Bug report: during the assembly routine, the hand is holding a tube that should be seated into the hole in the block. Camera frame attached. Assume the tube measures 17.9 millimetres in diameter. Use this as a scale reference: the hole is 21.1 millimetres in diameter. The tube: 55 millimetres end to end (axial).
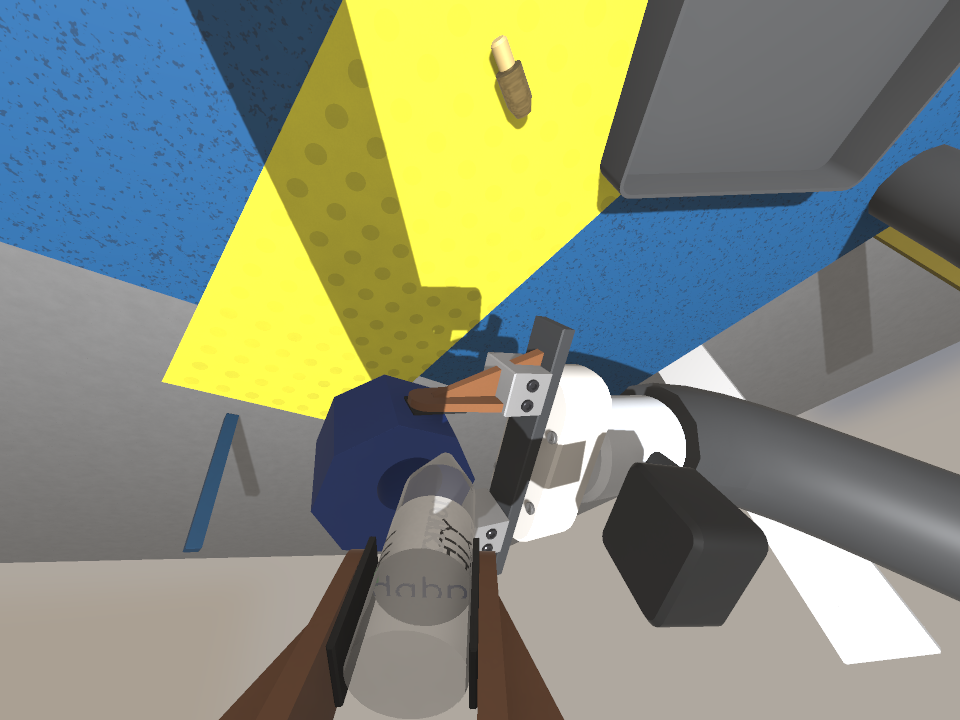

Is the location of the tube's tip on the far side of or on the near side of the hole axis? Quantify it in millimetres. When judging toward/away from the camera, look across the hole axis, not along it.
near side, 13 mm

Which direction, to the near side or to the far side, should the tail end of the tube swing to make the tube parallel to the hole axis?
far side

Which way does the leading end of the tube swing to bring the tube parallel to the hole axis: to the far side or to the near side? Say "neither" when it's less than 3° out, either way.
near side

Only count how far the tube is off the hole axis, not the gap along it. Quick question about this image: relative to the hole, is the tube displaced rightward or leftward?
It's displaced rightward.

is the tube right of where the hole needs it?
yes

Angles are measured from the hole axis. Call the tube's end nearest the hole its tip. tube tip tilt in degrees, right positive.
19

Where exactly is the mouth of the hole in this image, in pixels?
(410, 484)

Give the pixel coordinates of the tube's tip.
(446, 459)

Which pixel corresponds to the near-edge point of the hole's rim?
(401, 460)

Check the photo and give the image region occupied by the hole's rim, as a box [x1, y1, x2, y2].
[377, 457, 442, 510]

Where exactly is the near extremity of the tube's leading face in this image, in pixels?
(444, 452)

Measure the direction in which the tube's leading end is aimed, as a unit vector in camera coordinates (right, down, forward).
[0.01, -0.28, 0.96]

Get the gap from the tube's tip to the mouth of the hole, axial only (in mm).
10 mm

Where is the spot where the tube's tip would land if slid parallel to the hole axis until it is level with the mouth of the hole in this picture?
(437, 440)
